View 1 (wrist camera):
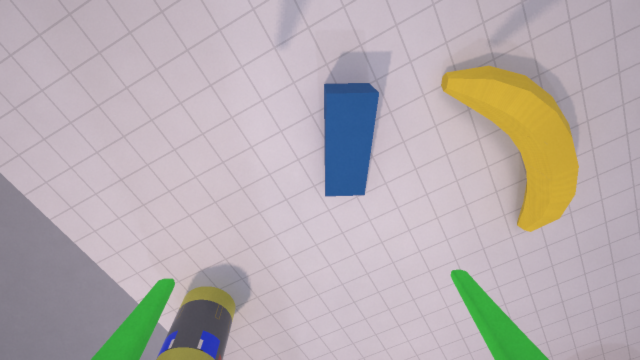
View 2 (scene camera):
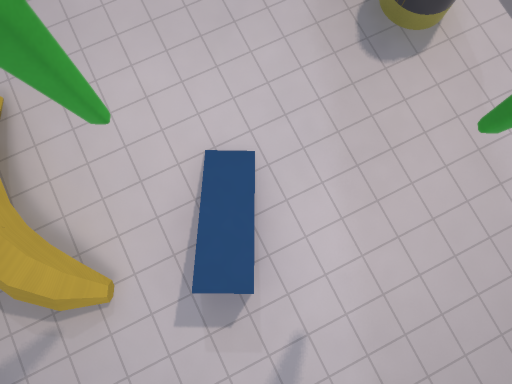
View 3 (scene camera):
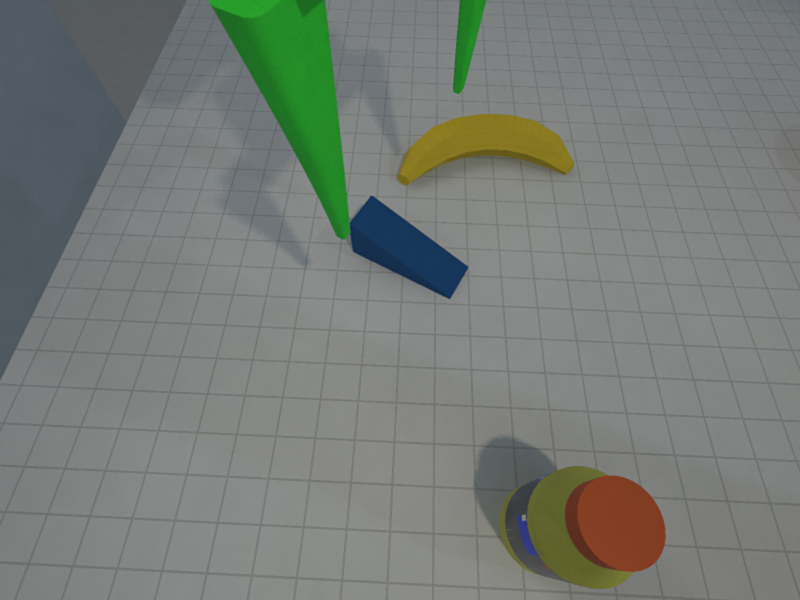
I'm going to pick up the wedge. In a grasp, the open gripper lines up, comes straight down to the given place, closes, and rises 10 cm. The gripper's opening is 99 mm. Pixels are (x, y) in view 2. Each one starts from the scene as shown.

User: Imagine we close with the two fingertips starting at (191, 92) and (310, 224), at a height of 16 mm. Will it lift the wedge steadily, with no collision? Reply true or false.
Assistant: false

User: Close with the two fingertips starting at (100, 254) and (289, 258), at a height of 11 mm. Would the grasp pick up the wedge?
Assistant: Yes.

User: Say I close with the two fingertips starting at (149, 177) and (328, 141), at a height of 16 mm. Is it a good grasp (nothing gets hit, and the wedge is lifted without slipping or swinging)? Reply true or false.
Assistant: false

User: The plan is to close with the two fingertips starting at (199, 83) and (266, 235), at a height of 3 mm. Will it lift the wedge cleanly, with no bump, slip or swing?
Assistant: No

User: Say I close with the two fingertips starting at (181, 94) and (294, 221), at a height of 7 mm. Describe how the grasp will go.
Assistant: A finger catches its edge, and pushes it aside.

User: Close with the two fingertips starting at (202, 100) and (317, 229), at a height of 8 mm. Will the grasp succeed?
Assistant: No
